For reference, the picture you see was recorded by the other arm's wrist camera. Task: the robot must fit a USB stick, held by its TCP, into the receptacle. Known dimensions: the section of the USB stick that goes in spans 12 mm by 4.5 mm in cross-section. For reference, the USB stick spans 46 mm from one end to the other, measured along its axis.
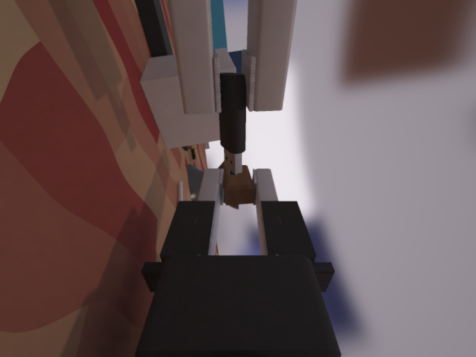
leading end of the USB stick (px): [232, 168]
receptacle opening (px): [232, 171]
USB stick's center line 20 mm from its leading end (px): [232, 132]
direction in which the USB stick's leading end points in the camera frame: [0.00, 0.86, 0.51]
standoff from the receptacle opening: 29 mm
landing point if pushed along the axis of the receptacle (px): [233, 210]
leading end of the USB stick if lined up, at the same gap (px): [231, 137]
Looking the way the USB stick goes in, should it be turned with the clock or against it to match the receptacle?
With it
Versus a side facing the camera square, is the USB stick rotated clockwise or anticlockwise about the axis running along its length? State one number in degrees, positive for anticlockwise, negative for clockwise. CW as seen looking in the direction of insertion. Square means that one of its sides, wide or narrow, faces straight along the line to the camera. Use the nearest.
28
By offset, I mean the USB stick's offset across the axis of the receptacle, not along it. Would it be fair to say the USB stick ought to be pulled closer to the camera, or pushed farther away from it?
pushed
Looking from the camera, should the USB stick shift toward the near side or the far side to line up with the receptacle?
Far side
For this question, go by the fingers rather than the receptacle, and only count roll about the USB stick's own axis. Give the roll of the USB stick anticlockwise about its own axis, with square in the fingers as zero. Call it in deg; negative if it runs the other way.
22
